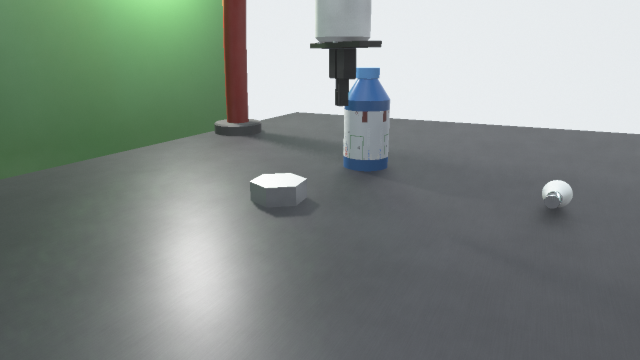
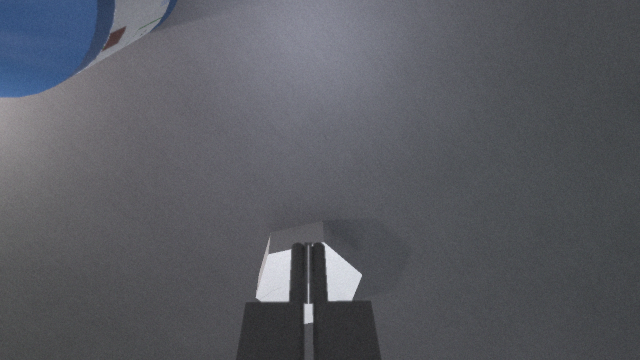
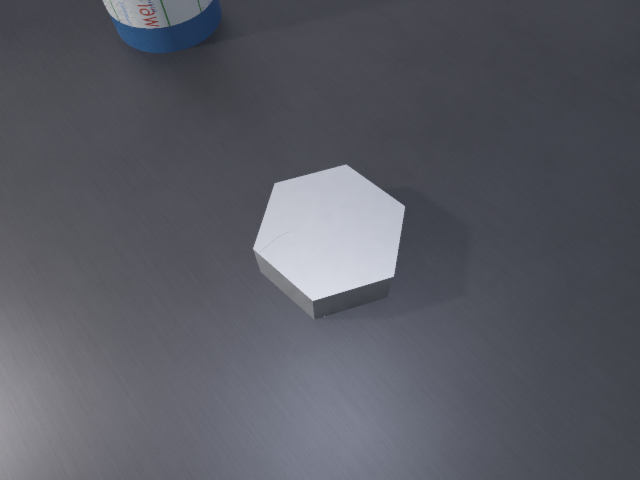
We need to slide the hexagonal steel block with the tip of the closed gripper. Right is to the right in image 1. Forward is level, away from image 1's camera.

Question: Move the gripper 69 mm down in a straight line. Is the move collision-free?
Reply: Yes.
